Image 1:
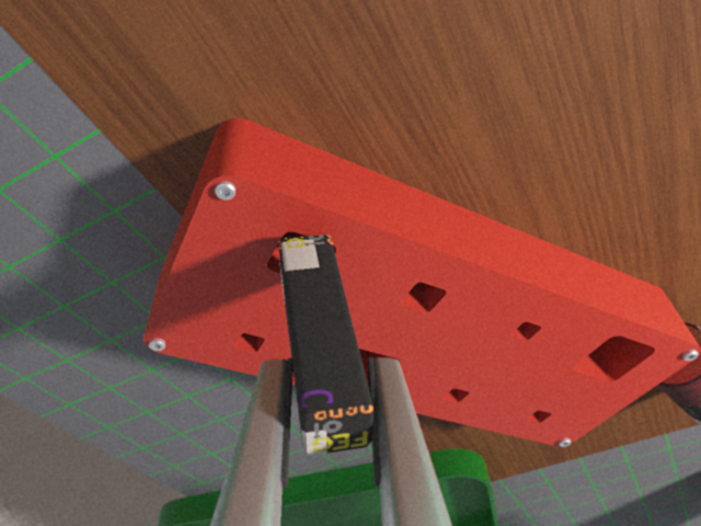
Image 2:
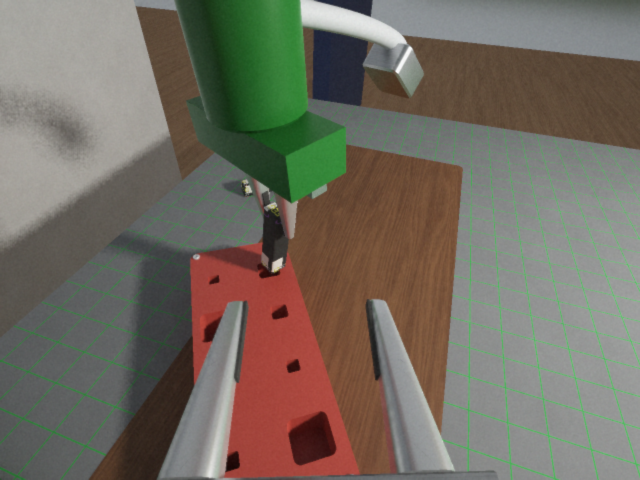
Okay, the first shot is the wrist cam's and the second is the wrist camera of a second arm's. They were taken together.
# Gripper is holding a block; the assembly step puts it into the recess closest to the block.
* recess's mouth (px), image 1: (301, 258)
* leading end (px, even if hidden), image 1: (305, 255)
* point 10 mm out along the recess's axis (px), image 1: (301, 279)
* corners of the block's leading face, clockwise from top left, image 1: (280, 239), (327, 234), (328, 270), (283, 275)
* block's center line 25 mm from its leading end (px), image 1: (315, 311)
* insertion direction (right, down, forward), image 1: [-0.07, -0.69, 0.72]
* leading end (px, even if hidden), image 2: (273, 264)
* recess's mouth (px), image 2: (268, 269)
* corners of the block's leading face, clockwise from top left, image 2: (261, 263), (275, 256), (285, 266), (271, 273)
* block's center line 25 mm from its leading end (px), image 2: (275, 245)
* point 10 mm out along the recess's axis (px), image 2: (267, 261)
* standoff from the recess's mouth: 3.8 mm
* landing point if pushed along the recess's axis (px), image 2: (273, 267)
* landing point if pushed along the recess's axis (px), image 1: (305, 247)

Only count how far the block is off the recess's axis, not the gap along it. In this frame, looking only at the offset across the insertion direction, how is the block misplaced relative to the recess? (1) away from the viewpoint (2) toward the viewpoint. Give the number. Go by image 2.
1

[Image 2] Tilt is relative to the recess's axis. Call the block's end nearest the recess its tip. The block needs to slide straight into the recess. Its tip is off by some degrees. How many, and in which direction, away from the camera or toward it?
4 degrees, away from the camera.

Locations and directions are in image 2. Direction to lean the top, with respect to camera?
Away from the camera.

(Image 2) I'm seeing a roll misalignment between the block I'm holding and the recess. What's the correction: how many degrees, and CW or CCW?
26° CW

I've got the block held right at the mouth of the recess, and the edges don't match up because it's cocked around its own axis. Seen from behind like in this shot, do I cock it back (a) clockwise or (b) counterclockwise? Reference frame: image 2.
a

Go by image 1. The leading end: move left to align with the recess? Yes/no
yes

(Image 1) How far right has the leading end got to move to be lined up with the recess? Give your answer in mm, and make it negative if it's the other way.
-1.2
